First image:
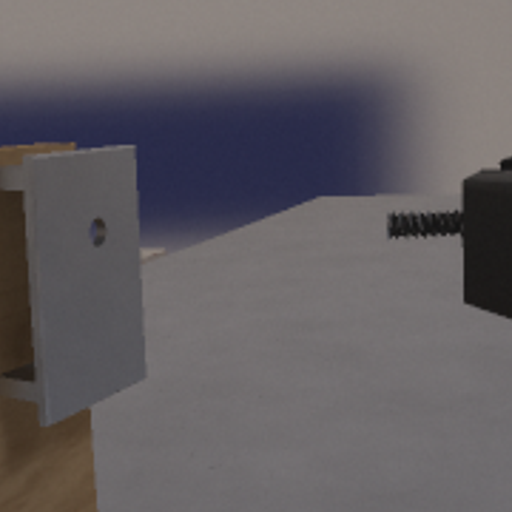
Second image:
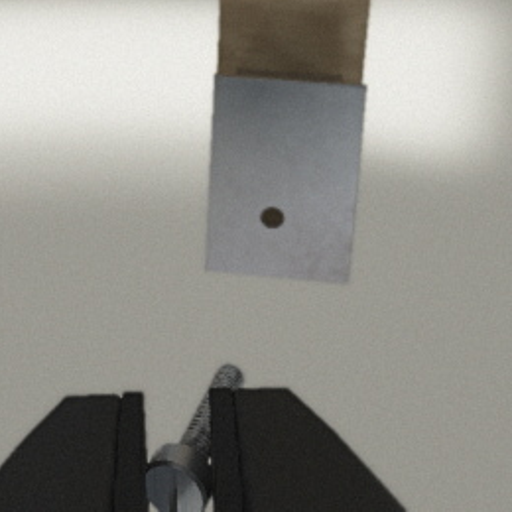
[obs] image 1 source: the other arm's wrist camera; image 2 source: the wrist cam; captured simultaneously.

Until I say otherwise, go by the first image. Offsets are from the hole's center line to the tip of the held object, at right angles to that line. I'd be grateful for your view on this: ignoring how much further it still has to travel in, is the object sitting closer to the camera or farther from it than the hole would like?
farther
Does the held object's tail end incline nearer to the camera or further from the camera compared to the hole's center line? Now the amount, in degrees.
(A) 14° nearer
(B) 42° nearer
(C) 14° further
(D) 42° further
C
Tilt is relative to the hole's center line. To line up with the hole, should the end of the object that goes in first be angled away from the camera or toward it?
away
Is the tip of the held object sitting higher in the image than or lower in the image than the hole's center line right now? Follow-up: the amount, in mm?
2 mm higher
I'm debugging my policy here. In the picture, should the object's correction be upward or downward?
Downward
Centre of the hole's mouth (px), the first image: (98, 232)
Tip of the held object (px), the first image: (387, 225)
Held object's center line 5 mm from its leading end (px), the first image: (425, 224)
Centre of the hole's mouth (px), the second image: (272, 217)
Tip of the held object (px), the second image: (231, 376)
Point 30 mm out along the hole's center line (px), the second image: (267, 316)
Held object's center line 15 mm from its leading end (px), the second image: (190, 458)
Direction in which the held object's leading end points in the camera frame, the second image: [0.36, -0.26, 0.89]
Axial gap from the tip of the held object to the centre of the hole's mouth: 42 mm
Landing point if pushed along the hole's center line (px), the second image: (248, 222)
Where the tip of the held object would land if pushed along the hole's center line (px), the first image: (113, 220)
